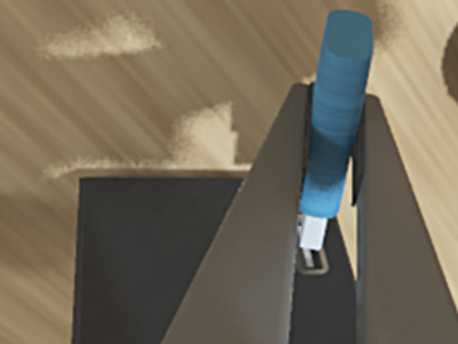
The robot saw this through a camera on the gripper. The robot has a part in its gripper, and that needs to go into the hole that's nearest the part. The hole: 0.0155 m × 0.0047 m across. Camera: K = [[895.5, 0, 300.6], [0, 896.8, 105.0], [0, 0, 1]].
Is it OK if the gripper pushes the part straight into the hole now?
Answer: No. Turn the part 13 degrees counterclockwise, as seen from its tail end. Shift the part 0.8 mm farther from the camera. Then guide it straight in.

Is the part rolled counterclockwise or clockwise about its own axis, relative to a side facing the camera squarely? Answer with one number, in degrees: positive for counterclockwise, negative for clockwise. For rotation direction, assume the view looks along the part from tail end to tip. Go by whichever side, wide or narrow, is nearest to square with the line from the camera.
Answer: +5
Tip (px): (311, 223)
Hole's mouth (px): (306, 243)
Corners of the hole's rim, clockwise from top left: (289, 217), (310, 217), (324, 270), (301, 270)
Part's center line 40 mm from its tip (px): (345, 54)
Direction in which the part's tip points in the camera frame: [-0.14, 0.82, 0.56]
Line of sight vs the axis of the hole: 48 degrees
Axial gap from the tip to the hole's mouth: 6.1 mm
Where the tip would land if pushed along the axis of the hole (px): (306, 245)
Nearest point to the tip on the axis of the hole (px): (310, 220)
